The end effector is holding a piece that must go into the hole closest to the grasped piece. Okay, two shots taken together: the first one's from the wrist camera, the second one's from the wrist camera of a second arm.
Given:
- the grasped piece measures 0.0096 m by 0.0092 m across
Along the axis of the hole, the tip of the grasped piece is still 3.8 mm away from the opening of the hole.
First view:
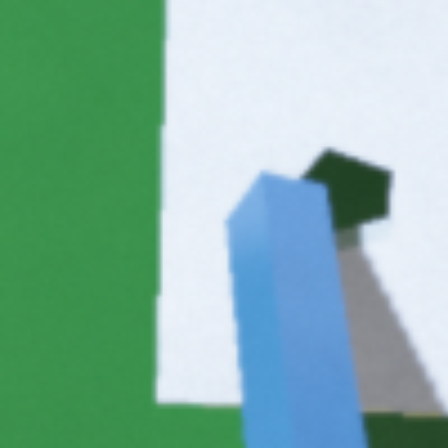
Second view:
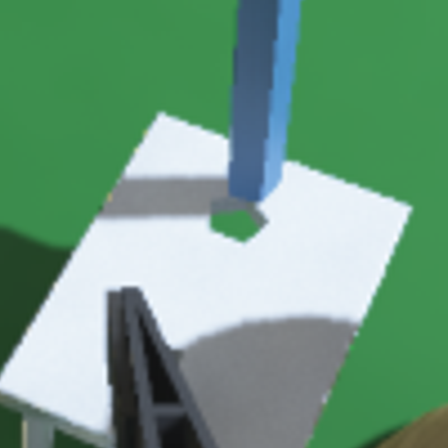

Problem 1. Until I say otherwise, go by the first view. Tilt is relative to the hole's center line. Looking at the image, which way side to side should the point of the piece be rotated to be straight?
Right

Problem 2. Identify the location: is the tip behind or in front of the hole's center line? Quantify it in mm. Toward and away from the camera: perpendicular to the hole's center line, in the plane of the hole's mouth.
0.3 mm in front

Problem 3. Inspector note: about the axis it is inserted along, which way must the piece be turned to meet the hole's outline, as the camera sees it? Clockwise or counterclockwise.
clockwise

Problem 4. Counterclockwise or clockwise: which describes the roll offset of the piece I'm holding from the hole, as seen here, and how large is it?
Counterclockwise, 4.8°.

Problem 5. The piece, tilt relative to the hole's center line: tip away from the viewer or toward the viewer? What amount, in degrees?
4.0° toward
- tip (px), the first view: [280, 217]
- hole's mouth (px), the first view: [342, 202]
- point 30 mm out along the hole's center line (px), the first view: [347, 353]
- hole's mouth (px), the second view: [236, 218]
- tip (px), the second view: [251, 181]
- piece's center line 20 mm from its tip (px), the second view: [257, 105]
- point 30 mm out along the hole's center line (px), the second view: [261, 98]
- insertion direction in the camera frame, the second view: [-0.02, 0.59, 0.80]
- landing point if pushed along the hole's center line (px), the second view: [248, 195]
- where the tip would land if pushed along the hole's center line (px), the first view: [281, 200]

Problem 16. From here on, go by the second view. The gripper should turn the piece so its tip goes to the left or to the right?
So the tip goes to the left.

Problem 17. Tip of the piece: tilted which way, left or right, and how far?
4.5° to the right
